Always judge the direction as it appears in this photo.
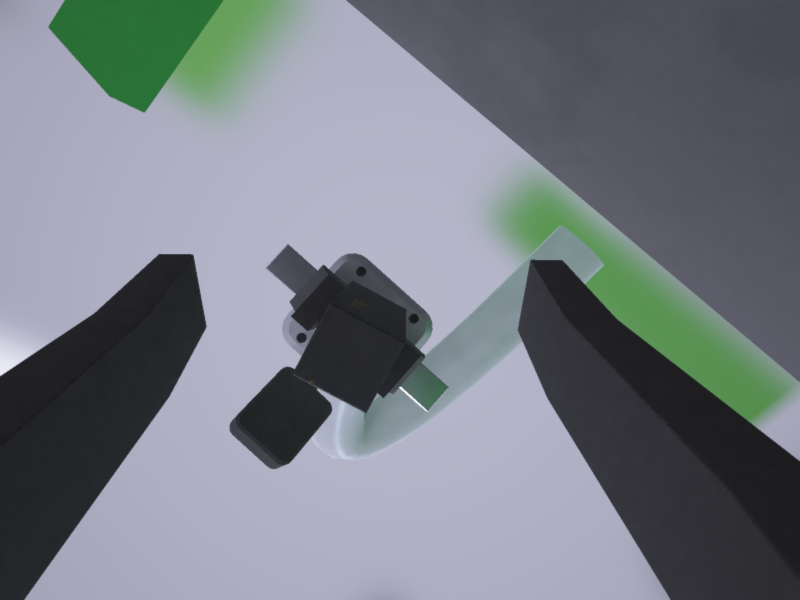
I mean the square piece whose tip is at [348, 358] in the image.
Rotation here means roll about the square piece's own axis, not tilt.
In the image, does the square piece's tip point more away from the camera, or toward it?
toward
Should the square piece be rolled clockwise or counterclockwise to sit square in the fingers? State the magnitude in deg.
13° clockwise
